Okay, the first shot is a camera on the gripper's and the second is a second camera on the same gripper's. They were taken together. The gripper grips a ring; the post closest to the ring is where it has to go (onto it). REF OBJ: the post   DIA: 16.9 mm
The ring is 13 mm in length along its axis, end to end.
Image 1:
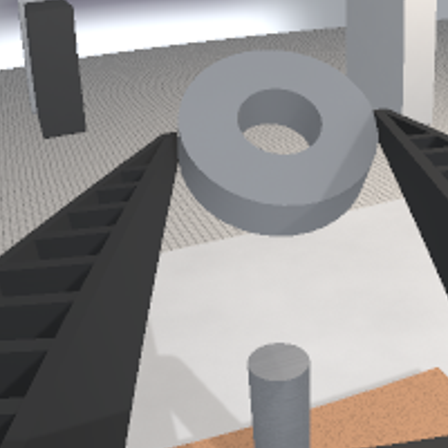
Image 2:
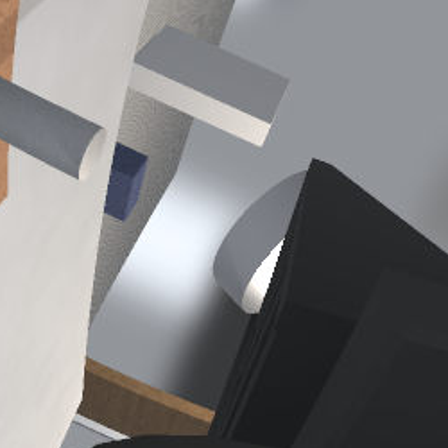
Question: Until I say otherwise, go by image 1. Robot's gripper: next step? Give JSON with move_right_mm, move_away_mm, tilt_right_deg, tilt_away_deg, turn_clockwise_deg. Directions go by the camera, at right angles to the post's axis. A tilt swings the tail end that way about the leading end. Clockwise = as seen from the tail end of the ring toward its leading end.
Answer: {"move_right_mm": -0.7, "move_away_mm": -6.8, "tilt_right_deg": -8, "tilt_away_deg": 33, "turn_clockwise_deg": 0}
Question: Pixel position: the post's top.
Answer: (278, 361)
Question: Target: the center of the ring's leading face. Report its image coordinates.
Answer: (273, 154)
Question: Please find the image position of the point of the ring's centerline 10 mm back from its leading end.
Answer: (278, 128)
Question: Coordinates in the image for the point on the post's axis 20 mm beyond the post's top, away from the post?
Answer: (275, 300)
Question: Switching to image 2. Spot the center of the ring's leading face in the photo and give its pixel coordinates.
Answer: (272, 228)
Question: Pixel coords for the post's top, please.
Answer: (92, 154)
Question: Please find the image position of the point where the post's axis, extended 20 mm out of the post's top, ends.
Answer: (153, 183)
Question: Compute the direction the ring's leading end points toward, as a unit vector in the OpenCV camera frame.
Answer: [-0.70, -0.60, 0.40]
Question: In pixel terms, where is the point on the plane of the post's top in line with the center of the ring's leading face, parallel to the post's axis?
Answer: (101, 150)
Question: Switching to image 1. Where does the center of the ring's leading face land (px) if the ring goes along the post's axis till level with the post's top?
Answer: (280, 346)
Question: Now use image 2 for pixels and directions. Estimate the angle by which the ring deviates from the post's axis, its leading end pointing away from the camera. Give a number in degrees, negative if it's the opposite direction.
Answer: +28
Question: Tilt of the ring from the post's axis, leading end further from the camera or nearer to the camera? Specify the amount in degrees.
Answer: Further, 28°
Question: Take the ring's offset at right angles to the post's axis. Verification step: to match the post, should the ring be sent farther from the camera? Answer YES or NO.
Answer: NO
